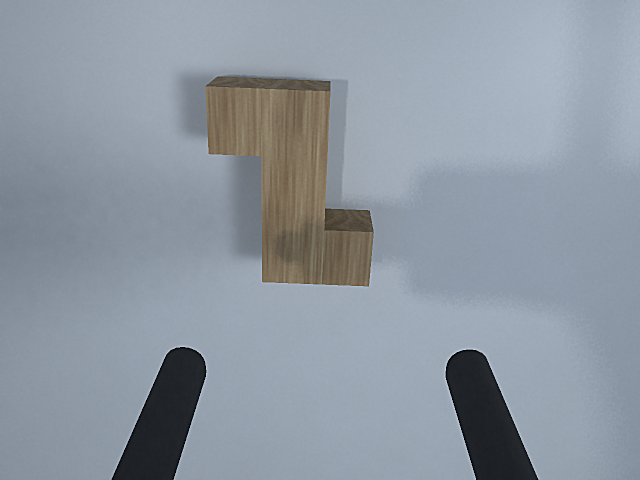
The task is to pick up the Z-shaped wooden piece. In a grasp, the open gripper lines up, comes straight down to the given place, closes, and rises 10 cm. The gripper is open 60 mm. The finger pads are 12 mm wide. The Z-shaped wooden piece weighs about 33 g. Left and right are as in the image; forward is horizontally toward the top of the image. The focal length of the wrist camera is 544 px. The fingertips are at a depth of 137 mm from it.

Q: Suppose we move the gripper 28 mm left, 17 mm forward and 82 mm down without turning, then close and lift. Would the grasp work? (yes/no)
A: yes
